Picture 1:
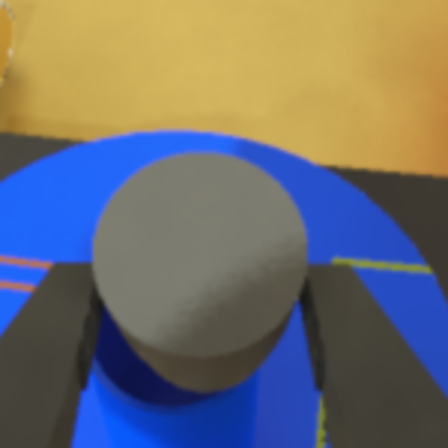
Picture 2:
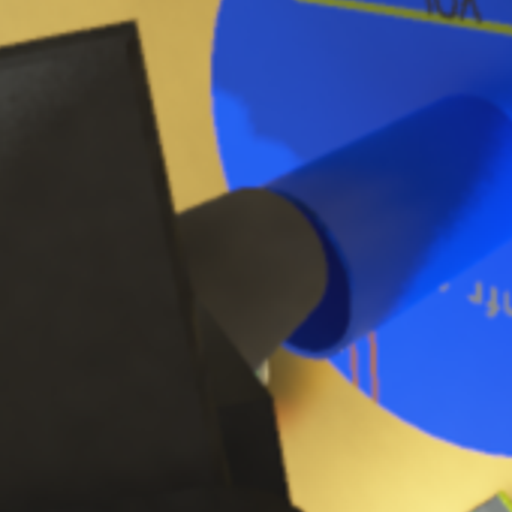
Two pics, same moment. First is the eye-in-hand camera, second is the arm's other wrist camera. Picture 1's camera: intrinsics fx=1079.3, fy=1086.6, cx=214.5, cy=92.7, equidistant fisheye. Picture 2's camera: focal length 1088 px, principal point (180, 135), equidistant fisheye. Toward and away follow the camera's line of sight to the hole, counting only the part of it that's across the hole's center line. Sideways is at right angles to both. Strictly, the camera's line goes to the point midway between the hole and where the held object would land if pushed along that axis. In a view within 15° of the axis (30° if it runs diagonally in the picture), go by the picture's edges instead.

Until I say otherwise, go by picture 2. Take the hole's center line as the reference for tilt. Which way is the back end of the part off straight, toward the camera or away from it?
Toward the camera, by 9°.
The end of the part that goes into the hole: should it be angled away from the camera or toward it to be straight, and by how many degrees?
Toward the camera, 9°
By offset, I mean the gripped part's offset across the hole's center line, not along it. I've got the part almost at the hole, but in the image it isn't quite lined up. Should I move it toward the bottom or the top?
bottom
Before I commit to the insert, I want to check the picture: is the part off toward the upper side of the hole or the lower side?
It's off toward the upper side in the picture.
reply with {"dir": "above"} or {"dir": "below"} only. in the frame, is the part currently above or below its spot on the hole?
{"dir": "above"}
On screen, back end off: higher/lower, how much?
Lower, 5°
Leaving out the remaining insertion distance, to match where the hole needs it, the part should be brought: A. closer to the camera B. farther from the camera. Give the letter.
B
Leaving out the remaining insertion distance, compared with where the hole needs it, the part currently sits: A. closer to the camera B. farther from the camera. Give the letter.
A
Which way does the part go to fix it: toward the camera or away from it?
Away from the camera, 4 mm.
